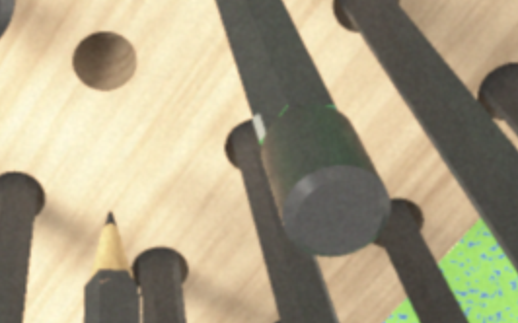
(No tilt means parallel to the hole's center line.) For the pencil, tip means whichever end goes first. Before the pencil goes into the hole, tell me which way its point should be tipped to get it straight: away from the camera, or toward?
Away
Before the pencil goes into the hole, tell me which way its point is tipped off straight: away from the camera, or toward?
Toward
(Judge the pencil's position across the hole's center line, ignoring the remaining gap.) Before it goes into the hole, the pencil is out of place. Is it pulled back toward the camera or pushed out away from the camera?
Pushed out
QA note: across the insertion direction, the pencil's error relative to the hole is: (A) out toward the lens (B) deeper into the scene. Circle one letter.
B
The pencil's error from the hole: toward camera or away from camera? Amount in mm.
Away from camera, 20 mm.
